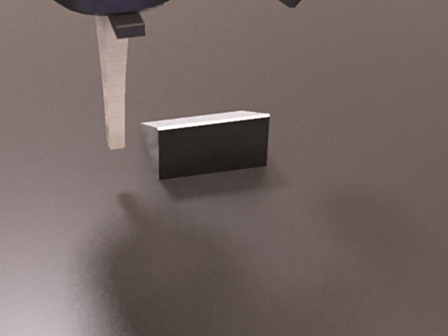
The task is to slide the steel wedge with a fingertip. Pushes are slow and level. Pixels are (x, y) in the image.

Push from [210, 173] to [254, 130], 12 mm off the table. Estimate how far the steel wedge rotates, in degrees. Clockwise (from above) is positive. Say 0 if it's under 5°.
-26
